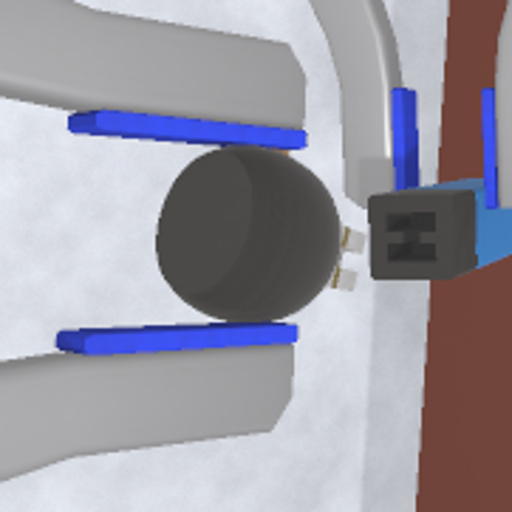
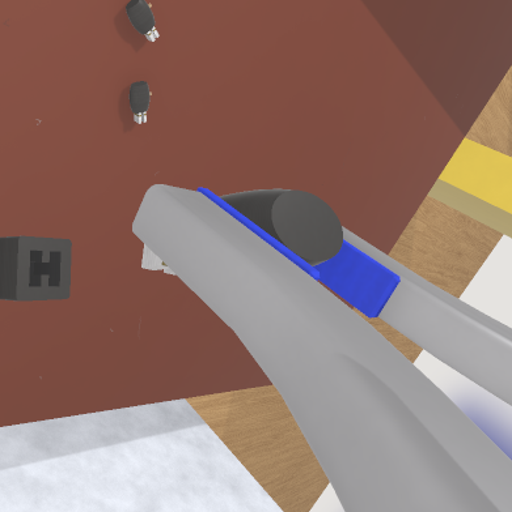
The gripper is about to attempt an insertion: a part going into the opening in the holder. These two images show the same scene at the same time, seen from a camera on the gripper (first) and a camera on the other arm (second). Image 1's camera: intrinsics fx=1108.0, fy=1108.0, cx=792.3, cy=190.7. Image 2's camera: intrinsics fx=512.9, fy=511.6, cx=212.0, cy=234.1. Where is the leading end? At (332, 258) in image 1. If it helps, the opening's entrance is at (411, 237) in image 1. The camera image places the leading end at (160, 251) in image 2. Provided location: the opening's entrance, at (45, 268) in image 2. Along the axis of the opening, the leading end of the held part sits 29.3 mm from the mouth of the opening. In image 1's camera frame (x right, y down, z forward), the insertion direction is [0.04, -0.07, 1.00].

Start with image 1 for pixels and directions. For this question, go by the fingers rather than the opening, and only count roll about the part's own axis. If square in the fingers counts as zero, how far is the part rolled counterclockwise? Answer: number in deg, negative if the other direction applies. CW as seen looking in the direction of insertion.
-9
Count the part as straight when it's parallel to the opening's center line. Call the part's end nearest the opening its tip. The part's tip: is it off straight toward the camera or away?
Away, by 8°.
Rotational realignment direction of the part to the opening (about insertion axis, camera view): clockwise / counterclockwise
counterclockwise
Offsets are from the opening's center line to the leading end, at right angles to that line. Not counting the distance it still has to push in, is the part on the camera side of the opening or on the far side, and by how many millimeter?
On the camera side, 3.0 mm.
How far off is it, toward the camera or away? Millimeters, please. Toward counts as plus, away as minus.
+3.0 mm
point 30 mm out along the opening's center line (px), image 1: (304, 268)
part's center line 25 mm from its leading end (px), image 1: (224, 227)
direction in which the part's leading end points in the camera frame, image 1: [-0.04, 0.17, 0.99]
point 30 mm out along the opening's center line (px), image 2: (167, 270)
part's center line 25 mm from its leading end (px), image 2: (285, 230)
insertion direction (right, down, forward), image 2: [-0.81, 0.03, 0.59]
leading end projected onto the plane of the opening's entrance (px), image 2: (41, 253)
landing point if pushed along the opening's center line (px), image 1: (432, 230)
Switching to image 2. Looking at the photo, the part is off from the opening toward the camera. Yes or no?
Yes
